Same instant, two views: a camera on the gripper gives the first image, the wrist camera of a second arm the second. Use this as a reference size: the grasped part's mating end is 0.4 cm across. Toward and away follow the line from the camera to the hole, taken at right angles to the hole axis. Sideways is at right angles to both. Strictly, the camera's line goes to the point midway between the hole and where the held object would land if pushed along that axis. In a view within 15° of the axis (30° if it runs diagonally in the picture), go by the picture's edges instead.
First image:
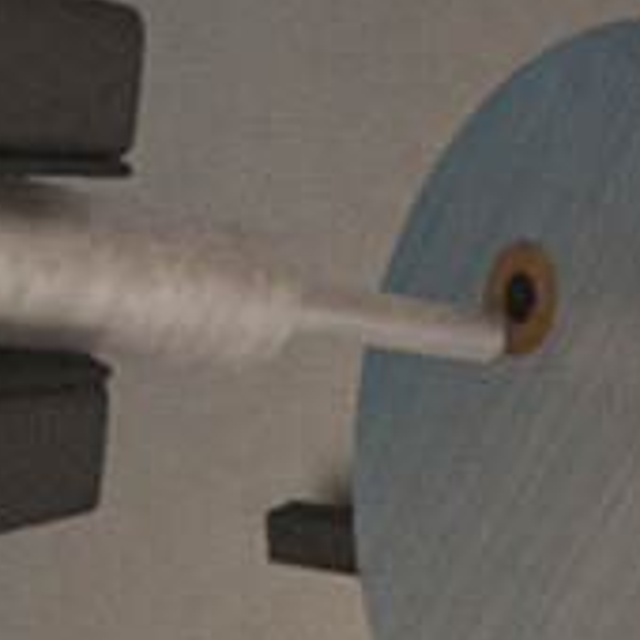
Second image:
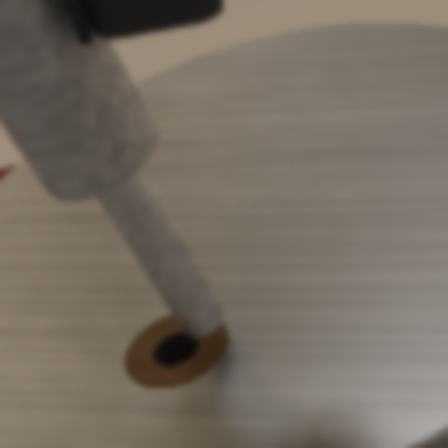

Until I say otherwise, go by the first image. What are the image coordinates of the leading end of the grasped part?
[495, 338]
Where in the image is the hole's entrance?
[519, 298]
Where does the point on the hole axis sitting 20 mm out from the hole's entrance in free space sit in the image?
[257, 282]
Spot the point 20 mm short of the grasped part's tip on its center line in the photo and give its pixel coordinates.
[231, 296]
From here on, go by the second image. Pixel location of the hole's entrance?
[176, 349]
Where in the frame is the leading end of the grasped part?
[206, 325]
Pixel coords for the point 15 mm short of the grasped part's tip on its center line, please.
[120, 187]
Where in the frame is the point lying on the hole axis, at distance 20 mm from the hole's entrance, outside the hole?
[81, 151]
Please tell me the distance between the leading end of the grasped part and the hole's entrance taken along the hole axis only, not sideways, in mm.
1.5 mm
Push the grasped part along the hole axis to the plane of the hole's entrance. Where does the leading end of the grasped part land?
[212, 338]
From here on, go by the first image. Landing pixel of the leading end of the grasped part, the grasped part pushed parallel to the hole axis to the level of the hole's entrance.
[512, 338]
